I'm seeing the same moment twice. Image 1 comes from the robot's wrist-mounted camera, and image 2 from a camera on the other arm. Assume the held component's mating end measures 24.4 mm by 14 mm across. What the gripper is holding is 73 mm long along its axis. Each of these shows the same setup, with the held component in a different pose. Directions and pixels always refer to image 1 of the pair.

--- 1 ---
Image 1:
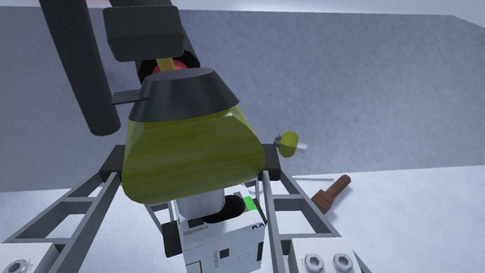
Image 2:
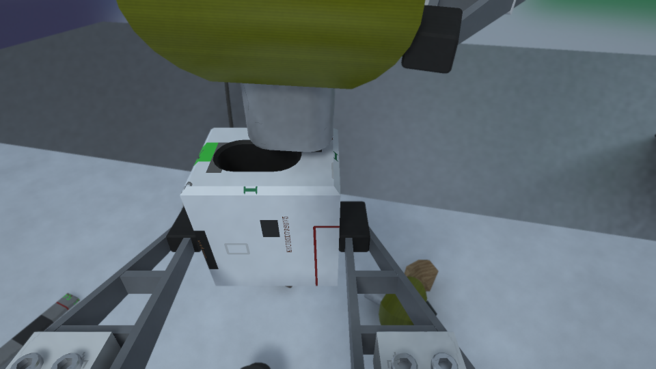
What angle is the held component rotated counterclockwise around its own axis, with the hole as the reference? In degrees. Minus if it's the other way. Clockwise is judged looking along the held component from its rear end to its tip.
-3.2
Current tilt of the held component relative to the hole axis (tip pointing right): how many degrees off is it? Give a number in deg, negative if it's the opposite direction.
1.9
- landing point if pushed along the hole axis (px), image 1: (203, 213)
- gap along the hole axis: 0.0062 m

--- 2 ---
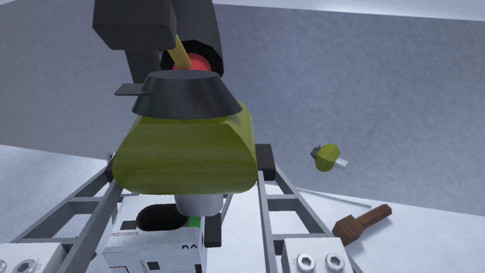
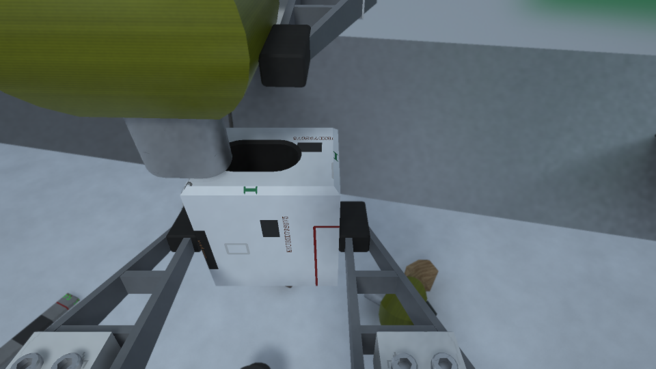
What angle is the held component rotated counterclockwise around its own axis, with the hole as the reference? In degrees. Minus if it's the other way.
-2.1
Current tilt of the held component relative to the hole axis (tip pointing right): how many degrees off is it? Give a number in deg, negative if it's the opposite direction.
0.0
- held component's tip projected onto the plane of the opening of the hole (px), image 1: (200, 206)
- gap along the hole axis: 0.0007 m

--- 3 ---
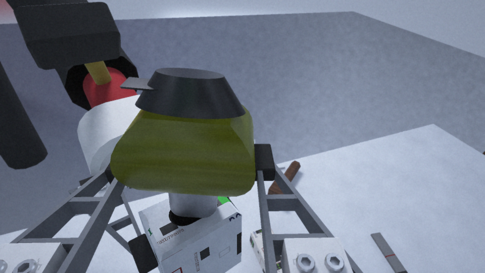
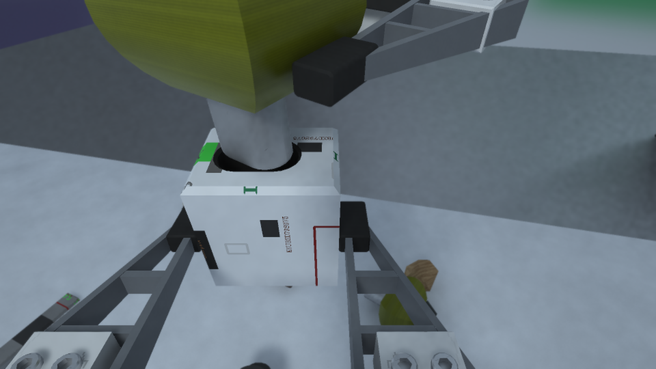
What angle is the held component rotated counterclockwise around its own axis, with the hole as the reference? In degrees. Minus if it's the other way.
-36.2
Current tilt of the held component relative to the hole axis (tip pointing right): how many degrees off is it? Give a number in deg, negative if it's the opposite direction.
-4.4
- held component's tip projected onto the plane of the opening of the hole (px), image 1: (194, 208)
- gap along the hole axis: 0.0011 m
